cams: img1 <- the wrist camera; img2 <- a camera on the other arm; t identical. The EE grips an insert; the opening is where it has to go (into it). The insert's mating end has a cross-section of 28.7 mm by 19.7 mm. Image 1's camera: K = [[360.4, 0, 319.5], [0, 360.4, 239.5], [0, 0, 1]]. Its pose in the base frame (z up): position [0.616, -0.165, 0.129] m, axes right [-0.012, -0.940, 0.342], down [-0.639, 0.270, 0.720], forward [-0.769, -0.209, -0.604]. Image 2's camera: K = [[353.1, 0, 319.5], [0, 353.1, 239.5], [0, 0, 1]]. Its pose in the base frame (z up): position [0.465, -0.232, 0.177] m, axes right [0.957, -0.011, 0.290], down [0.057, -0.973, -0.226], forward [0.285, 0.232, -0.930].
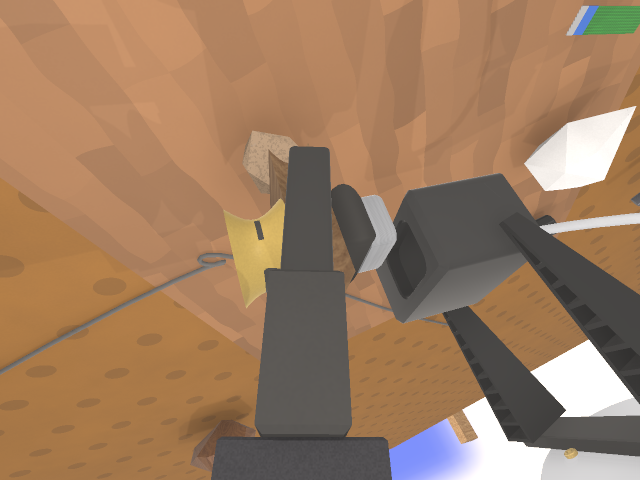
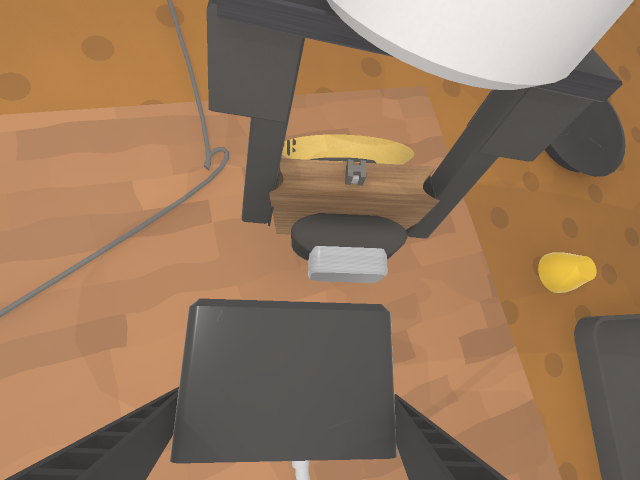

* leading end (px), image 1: (378, 232)
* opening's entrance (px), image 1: (403, 261)
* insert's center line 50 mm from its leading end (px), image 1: (246, 262)
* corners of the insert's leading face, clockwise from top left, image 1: (378, 191), (398, 236), (378, 269), (363, 229)
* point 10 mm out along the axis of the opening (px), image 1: (381, 266)
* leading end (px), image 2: (346, 277)
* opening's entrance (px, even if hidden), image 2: (304, 307)
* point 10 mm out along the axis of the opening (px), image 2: (305, 278)
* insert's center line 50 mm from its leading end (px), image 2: (346, 160)
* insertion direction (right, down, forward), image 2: [-0.02, 0.96, -0.30]
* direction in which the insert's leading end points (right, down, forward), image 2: [-0.02, 0.96, -0.28]
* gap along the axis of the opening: 1.2 cm
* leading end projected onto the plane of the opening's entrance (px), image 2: (346, 310)
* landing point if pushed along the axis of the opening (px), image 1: (408, 226)
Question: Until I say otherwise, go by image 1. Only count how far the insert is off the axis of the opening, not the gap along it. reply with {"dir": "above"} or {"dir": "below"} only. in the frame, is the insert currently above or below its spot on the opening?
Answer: {"dir": "above"}
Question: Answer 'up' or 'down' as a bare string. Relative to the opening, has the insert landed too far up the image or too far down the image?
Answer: up
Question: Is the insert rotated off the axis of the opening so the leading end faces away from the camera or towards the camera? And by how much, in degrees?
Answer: away, 0.7 deg
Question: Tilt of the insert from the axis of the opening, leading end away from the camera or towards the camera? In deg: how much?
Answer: away, 0.7 deg
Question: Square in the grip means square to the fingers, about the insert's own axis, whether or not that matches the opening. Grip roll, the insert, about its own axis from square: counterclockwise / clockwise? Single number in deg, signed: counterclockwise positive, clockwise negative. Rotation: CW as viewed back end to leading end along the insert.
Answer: -10.2
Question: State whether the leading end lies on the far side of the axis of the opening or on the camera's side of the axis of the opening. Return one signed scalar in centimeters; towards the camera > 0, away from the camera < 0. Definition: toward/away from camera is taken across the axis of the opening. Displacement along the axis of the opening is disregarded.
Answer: +1.1
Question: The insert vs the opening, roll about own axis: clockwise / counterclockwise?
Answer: clockwise
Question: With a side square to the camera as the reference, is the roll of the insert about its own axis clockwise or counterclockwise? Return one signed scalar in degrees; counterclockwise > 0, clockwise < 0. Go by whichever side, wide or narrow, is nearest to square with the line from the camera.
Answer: +24.9
